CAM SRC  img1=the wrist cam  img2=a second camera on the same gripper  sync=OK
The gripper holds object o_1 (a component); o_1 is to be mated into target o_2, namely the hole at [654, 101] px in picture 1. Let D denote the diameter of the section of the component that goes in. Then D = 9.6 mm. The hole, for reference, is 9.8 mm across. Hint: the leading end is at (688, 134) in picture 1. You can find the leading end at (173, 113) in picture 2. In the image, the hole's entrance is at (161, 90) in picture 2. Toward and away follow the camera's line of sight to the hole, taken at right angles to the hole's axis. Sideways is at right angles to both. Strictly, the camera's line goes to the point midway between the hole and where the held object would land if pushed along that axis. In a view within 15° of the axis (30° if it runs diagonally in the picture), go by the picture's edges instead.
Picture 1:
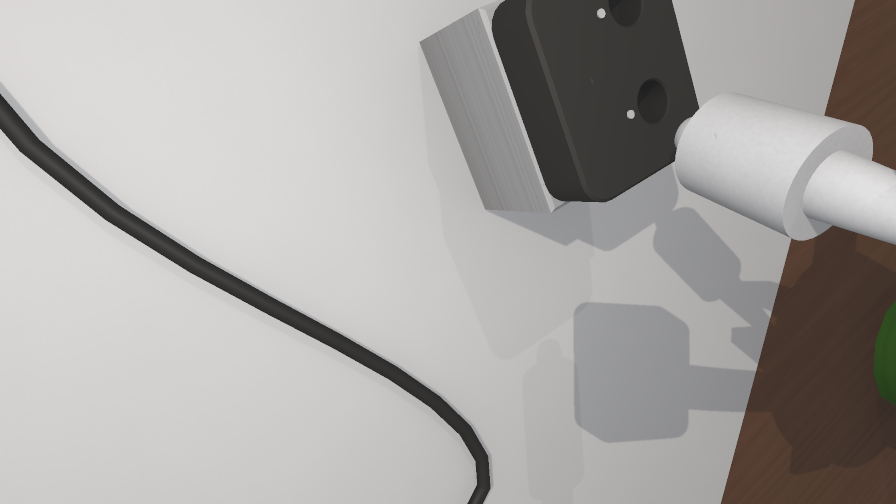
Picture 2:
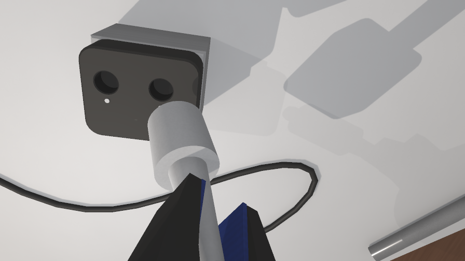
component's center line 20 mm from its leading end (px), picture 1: (768, 163)
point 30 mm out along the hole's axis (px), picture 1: (779, 78)
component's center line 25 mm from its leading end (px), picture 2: (184, 155)
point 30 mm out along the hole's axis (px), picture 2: (141, 122)
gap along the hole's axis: 11.0 mm
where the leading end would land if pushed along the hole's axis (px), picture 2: (177, 102)
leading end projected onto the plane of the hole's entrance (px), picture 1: (649, 138)
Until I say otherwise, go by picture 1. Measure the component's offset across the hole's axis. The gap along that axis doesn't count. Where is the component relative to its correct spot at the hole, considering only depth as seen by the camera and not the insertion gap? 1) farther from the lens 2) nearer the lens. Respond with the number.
2
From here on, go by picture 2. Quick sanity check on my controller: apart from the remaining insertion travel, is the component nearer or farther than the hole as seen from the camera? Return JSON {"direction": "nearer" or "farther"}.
{"direction": "farther"}
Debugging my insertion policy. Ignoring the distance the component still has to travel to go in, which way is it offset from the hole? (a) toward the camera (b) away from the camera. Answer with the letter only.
b
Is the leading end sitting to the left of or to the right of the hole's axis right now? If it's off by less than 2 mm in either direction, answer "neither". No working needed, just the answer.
right
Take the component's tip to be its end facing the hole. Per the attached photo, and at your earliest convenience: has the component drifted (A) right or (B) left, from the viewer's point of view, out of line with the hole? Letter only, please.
A
